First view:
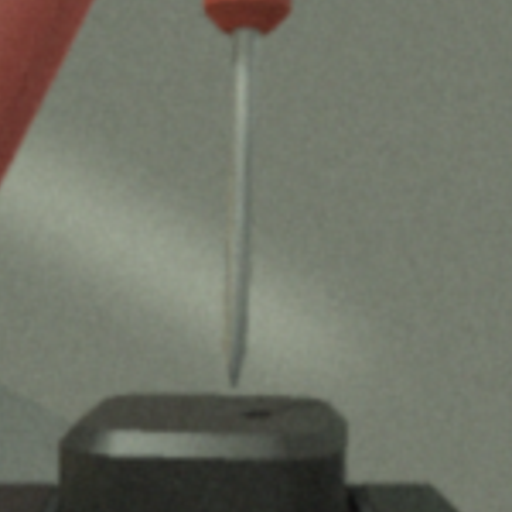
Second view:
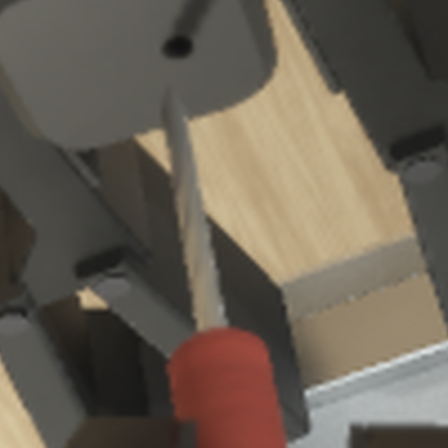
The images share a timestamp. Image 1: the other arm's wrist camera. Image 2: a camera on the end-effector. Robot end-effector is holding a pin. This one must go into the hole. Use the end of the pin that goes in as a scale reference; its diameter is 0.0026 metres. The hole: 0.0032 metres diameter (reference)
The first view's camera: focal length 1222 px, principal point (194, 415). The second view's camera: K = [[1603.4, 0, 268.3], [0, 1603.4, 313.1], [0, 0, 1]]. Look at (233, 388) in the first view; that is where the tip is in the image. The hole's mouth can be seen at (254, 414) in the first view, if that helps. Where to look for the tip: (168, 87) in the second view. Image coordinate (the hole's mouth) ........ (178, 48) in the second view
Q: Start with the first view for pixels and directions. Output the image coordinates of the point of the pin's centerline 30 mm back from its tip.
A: (244, 89)
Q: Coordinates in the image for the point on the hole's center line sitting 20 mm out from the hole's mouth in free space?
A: (256, 219)
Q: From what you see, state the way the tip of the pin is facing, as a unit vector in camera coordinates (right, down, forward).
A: [-0.03, 1.00, 0.07]
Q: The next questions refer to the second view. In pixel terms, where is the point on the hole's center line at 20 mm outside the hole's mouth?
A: (205, 195)
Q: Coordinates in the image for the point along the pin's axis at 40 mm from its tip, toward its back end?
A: (222, 382)
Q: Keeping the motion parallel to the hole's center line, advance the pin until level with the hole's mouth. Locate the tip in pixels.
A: (165, 66)
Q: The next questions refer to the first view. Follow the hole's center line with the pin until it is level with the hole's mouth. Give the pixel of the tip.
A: (233, 417)
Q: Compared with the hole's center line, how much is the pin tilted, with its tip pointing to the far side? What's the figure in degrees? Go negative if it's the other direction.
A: -6
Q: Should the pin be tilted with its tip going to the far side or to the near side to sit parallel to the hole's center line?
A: far side
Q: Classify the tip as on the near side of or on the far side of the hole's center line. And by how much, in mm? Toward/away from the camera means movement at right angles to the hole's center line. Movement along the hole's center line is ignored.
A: near side, 1.8 mm
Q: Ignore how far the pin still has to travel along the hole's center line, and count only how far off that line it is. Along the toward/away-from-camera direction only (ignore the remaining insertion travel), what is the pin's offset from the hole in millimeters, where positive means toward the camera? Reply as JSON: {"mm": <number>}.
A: {"mm": 1.8}
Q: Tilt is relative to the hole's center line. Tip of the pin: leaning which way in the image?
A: Left
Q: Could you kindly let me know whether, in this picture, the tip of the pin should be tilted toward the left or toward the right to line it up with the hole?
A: The tip should be tilted toward the right.
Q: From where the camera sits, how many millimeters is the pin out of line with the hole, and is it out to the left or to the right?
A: 2.2 mm, to the left
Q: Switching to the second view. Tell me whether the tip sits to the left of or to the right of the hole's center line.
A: left
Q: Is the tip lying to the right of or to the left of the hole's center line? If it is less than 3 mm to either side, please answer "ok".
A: ok
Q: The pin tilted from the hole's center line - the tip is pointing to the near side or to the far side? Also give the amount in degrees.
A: far side, 6°
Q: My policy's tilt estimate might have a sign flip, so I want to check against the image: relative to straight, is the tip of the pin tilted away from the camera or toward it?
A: The tip is tilted away from the camera.
